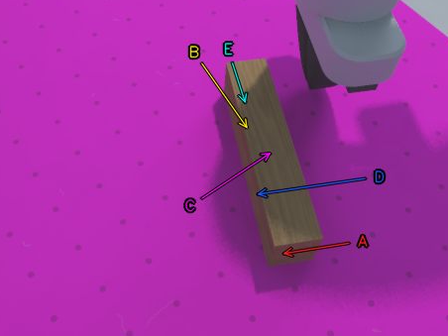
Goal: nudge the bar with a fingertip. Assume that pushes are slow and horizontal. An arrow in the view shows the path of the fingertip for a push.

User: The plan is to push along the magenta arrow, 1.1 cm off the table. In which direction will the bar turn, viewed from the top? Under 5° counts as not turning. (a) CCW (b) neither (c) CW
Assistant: b
